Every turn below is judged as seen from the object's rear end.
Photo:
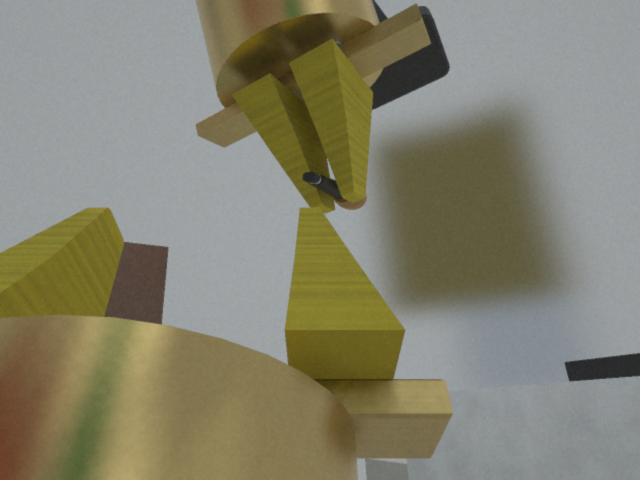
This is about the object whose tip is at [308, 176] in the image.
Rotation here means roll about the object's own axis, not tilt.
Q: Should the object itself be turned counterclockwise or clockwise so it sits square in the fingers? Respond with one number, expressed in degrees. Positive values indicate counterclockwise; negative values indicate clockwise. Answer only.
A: -18
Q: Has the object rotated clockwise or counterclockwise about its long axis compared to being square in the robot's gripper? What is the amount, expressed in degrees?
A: 18° counterclockwise
